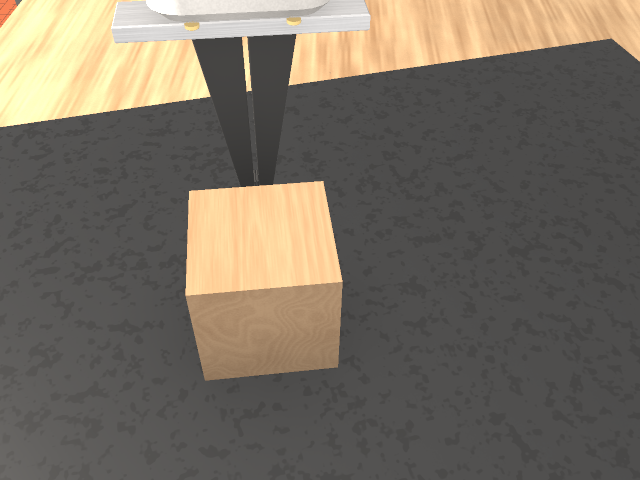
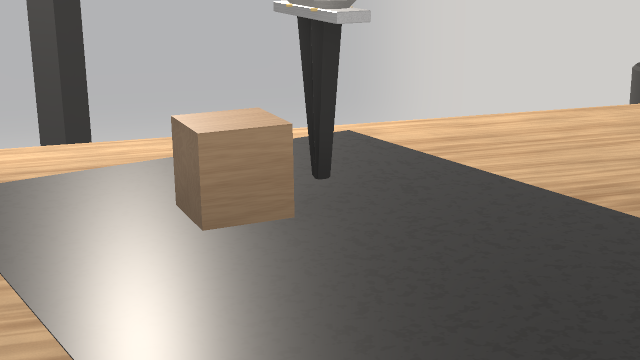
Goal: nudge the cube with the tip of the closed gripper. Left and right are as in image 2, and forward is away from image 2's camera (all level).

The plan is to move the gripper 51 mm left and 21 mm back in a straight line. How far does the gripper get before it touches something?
About 24 mm
